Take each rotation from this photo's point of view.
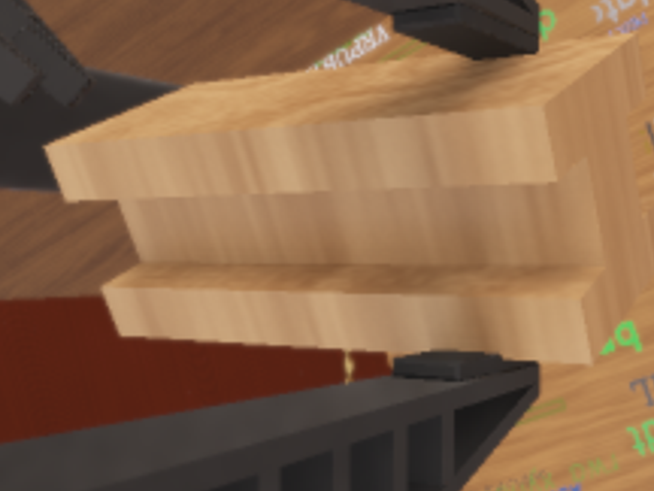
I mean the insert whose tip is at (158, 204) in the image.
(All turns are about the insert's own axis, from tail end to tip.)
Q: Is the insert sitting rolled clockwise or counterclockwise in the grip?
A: Counterclockwise
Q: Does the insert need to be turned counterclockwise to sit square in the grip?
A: No
